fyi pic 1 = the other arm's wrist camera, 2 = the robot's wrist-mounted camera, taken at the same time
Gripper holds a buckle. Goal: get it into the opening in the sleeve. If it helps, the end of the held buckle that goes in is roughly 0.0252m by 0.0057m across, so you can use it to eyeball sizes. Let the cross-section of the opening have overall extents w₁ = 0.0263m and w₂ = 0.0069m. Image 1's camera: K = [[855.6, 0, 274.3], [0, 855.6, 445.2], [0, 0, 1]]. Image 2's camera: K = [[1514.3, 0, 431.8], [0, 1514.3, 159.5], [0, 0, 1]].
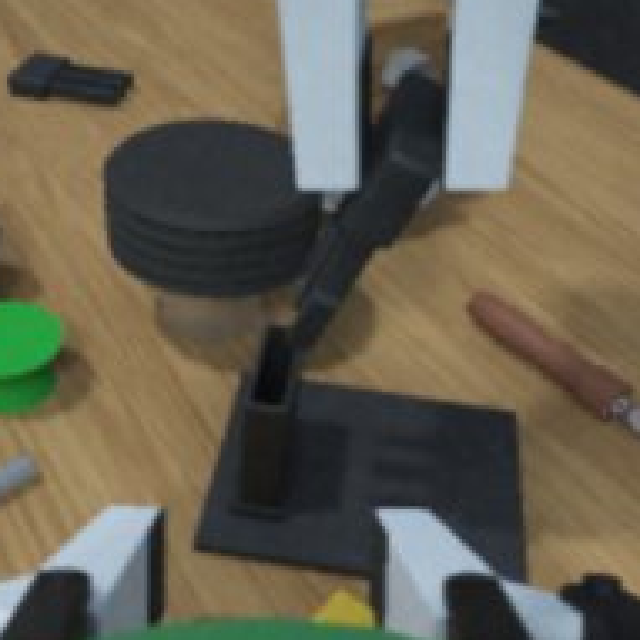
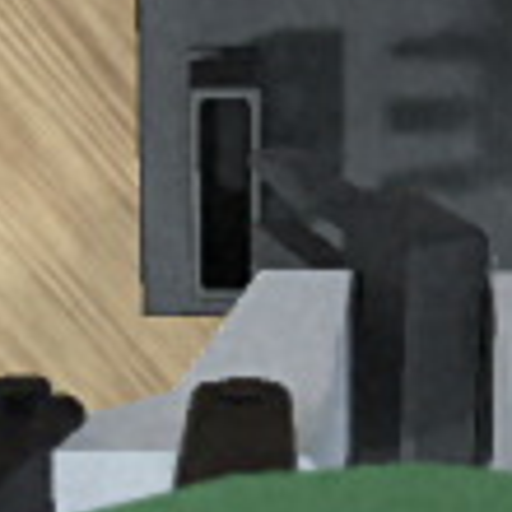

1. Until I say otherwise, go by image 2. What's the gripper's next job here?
Tilt the buckle's rear end 19.3° left and 5.3° up in the image, pivoting on its leading end. Shift the buckle 5 mm left and 2 mm up in the image. Then push it straight in.
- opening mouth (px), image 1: [276, 364]
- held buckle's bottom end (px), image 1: [306, 308]
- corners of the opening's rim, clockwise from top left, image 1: [270, 326], [300, 330], [283, 407], [249, 402]
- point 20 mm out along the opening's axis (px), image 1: [283, 286]
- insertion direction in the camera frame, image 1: [-0.07, 0.71, 0.70]
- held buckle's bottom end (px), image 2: [270, 237]
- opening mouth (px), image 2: [225, 195]
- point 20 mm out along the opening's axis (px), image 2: [228, 228]
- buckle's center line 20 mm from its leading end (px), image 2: [338, 289]
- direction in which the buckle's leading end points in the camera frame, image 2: [-0.47, -0.25, 0.85]
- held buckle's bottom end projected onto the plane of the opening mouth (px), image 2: [265, 208]
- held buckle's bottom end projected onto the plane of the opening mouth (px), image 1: [299, 373]
